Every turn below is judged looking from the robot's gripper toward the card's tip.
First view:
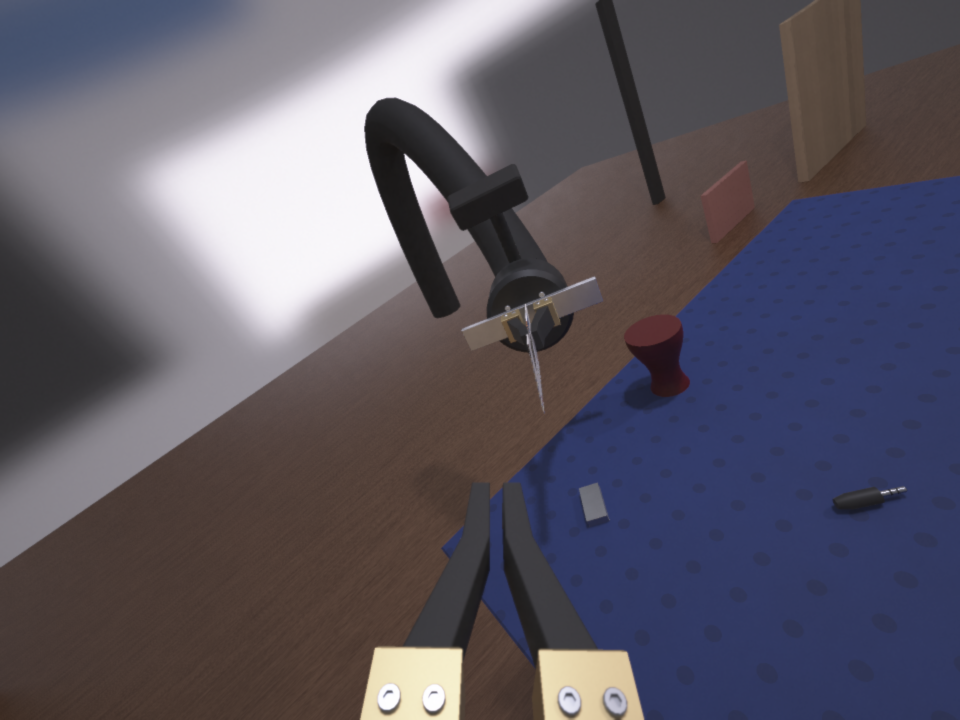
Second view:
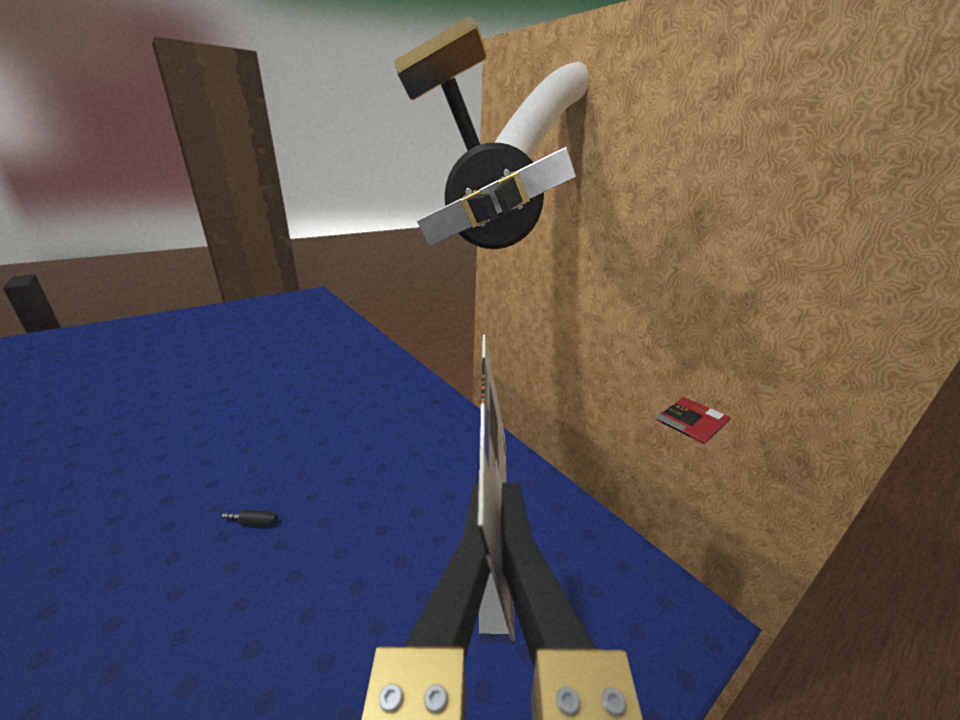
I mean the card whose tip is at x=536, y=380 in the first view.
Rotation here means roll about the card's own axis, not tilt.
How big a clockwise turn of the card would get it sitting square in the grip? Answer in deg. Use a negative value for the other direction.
9.5
